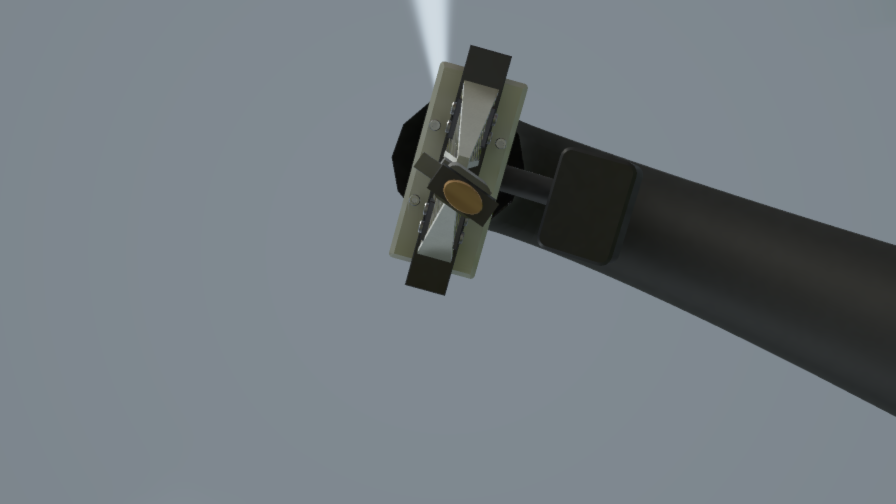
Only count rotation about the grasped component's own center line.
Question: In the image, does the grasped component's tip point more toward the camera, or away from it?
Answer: toward
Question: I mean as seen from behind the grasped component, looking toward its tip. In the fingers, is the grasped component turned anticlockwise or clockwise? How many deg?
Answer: anticlockwise, 20°
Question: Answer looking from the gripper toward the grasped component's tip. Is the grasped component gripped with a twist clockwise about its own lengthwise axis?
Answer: no
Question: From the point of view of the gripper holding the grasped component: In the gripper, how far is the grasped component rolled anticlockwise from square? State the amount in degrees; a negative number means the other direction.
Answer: 20
